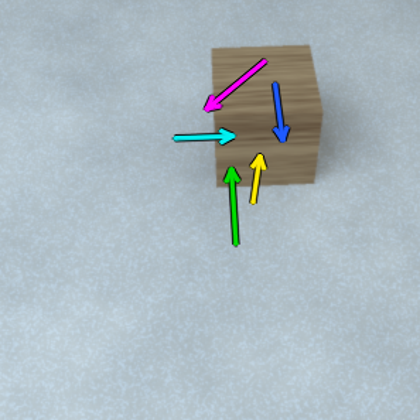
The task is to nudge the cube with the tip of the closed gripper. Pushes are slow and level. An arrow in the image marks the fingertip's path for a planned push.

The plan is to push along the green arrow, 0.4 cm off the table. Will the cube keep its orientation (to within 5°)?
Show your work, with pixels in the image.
The push goes from [235, 243] to [231, 169].
In the image, it goes mostly up.
The center of mass is at [263, 116]. Projected to the push's height, it's at [262, 145].
The push's line passes left of the center of mass.
Pushing up, left of the center of mass, turns it clockwise.
Answer: No
